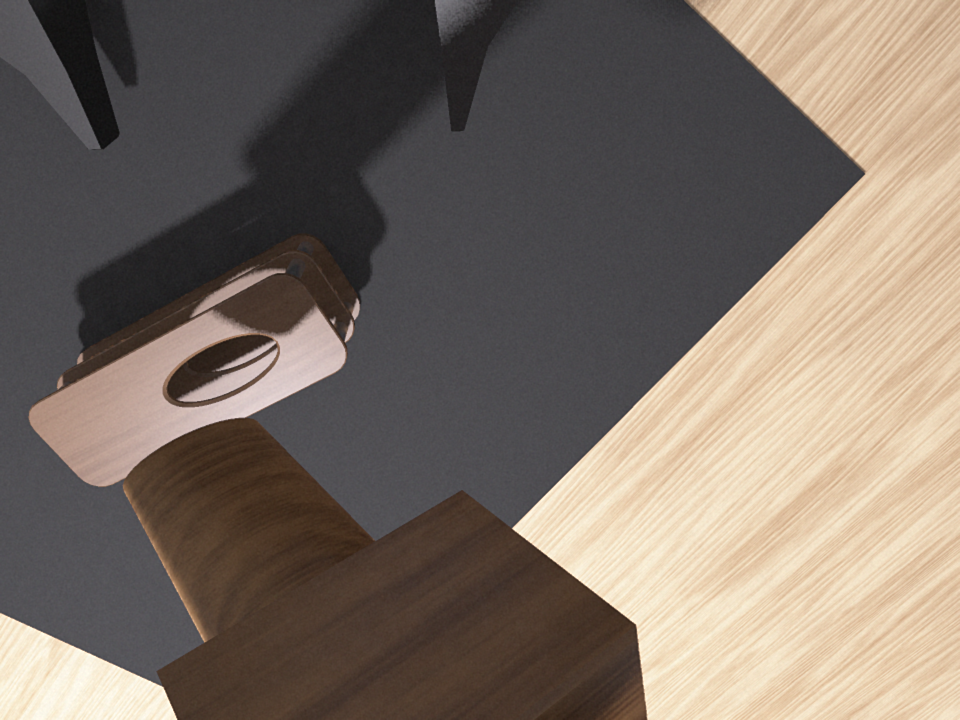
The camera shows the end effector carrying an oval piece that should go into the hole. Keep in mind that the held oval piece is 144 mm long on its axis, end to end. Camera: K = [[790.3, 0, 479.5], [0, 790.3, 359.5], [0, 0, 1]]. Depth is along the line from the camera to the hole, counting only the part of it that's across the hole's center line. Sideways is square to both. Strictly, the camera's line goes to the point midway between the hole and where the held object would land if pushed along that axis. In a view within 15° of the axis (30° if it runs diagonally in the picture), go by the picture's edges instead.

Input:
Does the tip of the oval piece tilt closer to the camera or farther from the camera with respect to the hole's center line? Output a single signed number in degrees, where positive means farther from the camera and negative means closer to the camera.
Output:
23

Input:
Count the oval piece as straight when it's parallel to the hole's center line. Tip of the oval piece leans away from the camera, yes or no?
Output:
Yes

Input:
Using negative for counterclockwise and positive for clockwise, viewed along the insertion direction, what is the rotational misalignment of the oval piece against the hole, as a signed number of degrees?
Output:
+17°

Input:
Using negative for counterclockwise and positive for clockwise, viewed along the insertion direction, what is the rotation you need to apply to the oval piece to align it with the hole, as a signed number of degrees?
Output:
-17°

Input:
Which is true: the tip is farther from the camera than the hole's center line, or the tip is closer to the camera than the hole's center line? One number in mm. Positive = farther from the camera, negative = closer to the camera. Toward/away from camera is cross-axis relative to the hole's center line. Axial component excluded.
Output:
5.1

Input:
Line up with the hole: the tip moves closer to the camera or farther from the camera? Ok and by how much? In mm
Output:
Closer, 5.1 mm

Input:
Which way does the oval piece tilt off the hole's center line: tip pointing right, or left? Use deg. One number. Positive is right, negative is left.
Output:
-25

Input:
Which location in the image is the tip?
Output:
x=194, y=456

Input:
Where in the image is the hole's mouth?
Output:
x=220, y=371

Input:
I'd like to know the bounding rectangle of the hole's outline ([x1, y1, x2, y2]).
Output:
[165, 336, 276, 404]

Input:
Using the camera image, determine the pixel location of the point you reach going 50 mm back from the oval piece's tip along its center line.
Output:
x=260, y=544

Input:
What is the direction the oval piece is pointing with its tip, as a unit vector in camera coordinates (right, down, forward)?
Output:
[-0.57, -0.30, 0.76]

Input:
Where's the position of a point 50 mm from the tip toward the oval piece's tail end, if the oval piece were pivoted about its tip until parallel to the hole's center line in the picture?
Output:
x=127, y=586

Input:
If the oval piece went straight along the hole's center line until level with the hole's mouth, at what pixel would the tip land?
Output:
x=228, y=390
